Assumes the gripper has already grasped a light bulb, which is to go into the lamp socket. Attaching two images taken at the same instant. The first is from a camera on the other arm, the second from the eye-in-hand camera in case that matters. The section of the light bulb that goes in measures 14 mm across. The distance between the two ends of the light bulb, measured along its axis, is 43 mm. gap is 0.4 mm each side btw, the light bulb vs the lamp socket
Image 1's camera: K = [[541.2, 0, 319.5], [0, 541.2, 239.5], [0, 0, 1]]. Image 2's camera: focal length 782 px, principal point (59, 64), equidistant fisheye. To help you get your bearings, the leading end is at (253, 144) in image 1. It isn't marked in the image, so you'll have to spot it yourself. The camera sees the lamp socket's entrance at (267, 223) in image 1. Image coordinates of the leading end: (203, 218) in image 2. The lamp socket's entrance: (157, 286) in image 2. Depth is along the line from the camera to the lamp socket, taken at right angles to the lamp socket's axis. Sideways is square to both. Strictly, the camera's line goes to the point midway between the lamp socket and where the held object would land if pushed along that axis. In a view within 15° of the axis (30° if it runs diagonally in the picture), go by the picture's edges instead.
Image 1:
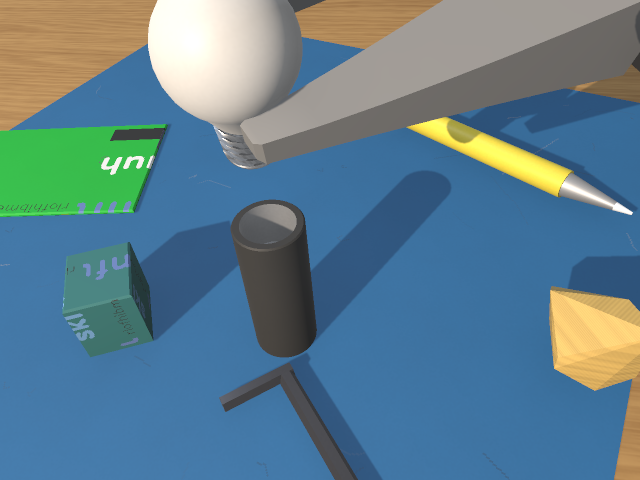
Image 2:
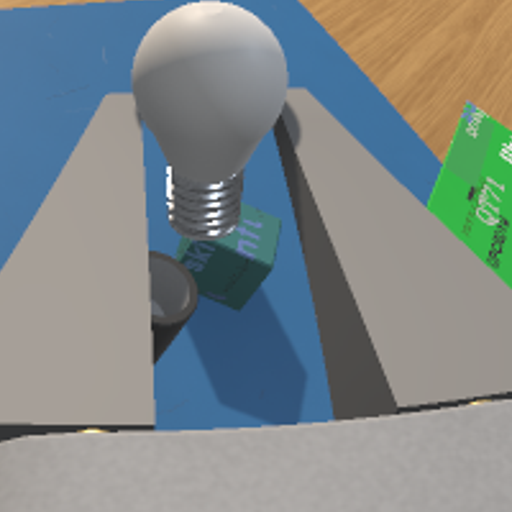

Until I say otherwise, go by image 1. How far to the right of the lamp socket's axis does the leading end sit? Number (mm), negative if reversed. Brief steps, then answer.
Leading end at (253, 144), lamp socket at (267, 223)
Gap along the axis ≈ 23.8 mm
Pushed straight in, it lands at (266, 221)
Its miss has a component of 0.6 px to the left
Scale that way ≈ 3.94 px/mm
Offset = 0.6 / 3.94 = 0.2 mm
Final answer: -0.2
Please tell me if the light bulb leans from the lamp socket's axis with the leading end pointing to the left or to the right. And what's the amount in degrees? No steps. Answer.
3 degrees right
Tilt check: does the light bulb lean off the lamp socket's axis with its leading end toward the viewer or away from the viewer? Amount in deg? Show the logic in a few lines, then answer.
If it were straight, the light bulb would be seen about 56° from end-on
It's seen about 34° from end-on
Its rear end leans 56 - 34 = 22° toward the viewer, so its leading end points away from the viewer
Final answer: 22 degrees away
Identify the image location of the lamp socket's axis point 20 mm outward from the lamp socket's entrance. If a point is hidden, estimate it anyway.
(256, 159)
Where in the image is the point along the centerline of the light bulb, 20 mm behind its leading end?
(237, 85)
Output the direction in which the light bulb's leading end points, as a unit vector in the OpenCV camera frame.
[0.04, 0.39, 0.92]
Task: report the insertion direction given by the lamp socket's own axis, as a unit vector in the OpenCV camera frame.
[0.06, 0.70, 0.71]
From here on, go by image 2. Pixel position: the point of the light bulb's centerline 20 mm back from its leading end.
(207, 130)
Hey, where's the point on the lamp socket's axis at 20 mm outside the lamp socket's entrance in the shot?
(192, 229)
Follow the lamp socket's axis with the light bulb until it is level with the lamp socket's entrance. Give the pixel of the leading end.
(160, 287)
